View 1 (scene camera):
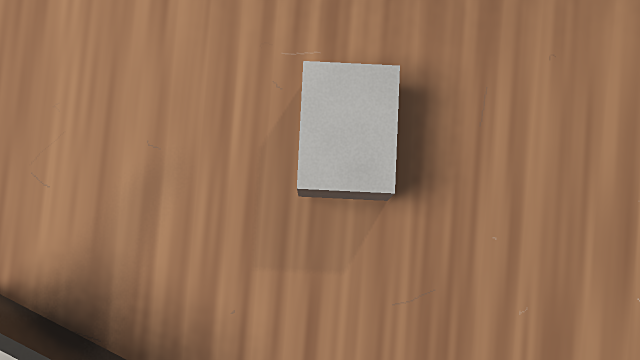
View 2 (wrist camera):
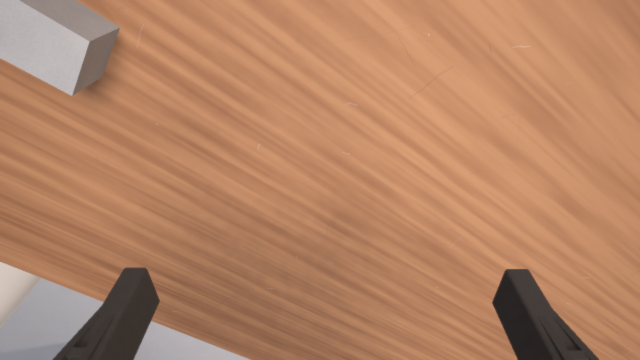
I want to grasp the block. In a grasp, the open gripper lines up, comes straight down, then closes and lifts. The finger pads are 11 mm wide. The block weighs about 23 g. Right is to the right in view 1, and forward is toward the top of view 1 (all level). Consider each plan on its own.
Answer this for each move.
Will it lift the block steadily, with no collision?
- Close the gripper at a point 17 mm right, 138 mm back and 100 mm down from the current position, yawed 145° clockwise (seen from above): Yes.
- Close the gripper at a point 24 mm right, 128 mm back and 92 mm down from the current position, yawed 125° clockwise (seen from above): Yes.
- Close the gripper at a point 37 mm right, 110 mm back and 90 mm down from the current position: No.
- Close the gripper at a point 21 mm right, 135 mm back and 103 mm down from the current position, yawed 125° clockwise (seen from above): Yes.
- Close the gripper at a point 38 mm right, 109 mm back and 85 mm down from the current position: No.
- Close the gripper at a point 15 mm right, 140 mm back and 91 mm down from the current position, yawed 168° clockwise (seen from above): No.
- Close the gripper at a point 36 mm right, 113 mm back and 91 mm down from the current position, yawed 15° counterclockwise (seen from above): No.
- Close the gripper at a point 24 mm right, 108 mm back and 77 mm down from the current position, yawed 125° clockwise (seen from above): No.
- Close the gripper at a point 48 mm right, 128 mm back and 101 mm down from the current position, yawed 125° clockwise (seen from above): Yes.
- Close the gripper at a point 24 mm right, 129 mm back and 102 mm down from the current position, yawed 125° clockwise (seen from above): Yes.
